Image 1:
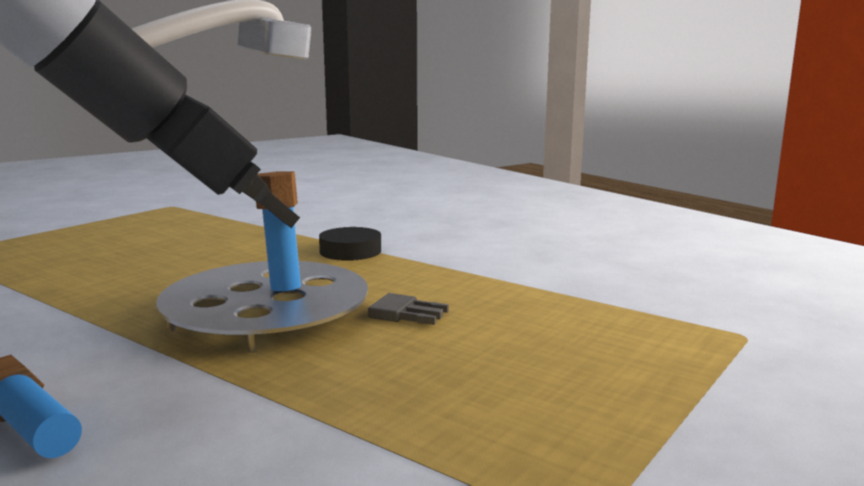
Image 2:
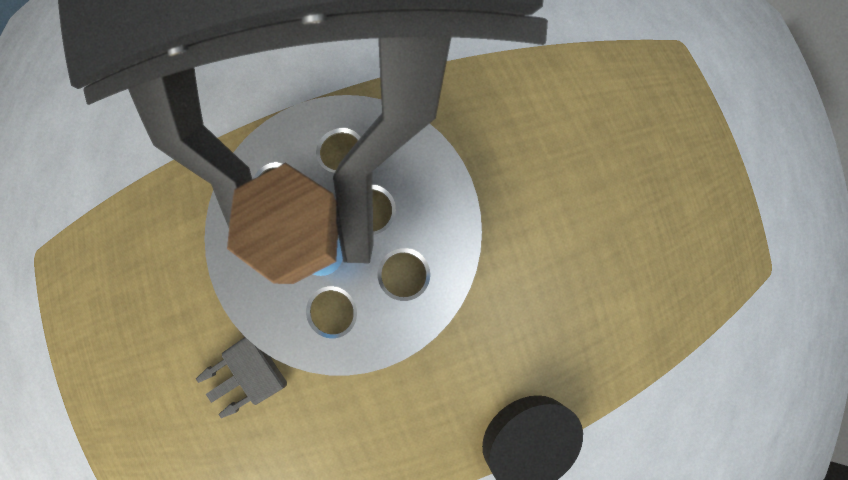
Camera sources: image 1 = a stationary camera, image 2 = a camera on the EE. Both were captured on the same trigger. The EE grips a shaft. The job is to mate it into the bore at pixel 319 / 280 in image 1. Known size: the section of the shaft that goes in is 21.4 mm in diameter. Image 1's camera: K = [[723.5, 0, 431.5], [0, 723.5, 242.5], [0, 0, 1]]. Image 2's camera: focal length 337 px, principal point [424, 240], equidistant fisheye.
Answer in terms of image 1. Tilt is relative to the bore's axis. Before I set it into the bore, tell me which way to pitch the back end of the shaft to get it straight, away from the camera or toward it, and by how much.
Toward the camera by 5°
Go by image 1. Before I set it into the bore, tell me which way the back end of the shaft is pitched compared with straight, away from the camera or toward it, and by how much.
Away from the camera by 5°
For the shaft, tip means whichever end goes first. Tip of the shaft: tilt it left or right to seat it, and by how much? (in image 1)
Left by 2°
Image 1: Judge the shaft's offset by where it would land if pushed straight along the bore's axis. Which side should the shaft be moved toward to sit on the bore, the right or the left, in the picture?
right
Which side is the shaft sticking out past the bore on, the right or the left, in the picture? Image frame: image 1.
left
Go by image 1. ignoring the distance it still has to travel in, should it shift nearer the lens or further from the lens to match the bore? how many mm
further from the lens, 15.3 mm
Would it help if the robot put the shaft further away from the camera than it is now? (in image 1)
Yes
